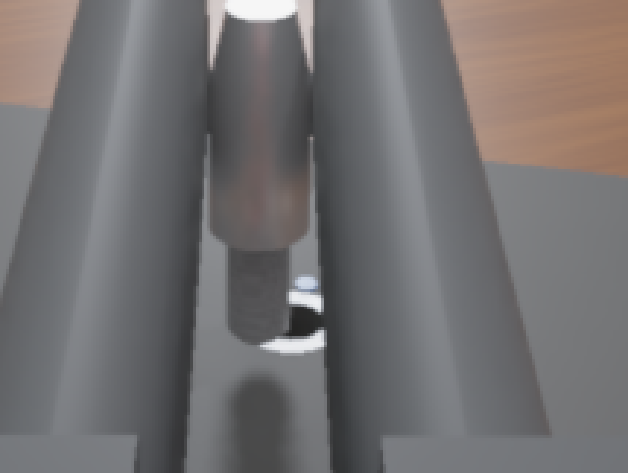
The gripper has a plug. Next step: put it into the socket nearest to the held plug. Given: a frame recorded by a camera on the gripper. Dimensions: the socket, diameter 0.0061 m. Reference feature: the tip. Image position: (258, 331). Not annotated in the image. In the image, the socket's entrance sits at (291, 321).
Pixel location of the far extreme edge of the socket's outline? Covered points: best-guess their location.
(291, 302)
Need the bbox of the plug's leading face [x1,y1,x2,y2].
[236, 319, 280, 344]
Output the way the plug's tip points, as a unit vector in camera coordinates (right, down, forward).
[-0.01, 0.92, 0.39]
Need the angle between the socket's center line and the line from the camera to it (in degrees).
55°
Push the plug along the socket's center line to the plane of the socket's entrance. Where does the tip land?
(258, 353)
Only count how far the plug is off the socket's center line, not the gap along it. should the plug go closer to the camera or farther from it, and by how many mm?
farther from the camera, 5 mm
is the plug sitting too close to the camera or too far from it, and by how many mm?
too close to the camera, 5 mm
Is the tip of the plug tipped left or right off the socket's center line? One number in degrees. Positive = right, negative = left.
-1
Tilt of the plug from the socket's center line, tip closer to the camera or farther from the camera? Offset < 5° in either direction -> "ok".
ok
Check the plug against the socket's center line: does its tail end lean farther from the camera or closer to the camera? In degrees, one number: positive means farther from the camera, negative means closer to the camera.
-1
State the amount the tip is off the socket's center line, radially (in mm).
6 mm
